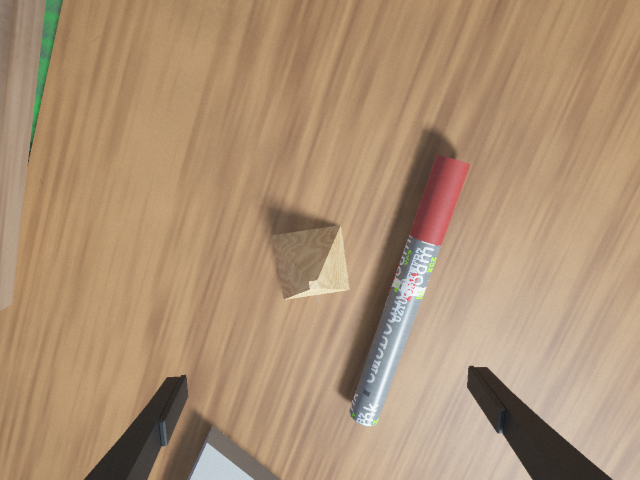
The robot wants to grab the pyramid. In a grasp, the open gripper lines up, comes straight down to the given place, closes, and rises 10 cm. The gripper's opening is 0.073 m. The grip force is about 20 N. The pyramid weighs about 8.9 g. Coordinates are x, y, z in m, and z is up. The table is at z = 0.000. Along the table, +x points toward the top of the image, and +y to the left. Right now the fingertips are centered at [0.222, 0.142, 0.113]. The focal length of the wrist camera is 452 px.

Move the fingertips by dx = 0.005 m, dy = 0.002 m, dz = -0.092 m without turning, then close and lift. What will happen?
It's held firmly, and lifts cleanly.
